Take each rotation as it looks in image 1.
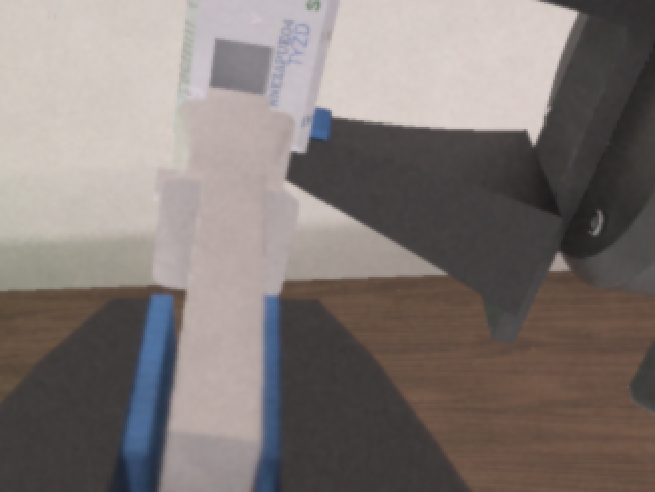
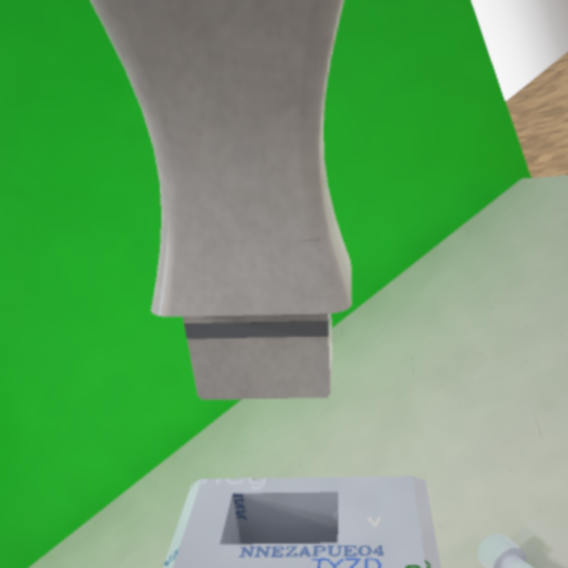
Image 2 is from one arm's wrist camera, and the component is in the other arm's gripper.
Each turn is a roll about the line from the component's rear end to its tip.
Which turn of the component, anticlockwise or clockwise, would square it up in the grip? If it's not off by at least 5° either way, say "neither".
Anticlockwise
